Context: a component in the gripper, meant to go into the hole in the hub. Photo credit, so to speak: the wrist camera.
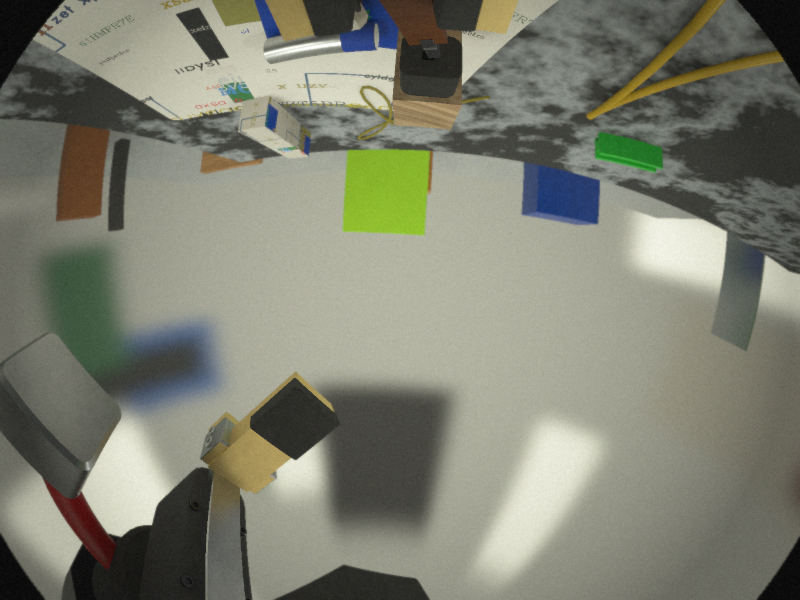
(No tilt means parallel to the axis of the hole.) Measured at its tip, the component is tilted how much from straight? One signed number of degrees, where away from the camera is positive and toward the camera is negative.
+9°

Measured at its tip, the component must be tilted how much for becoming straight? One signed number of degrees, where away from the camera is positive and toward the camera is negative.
-9°

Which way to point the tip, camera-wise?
Toward the camera.

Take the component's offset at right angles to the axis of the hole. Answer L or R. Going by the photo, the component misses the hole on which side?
R

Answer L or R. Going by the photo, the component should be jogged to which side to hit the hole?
L

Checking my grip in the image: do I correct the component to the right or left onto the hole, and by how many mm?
Left, 2 mm

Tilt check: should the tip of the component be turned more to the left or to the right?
left
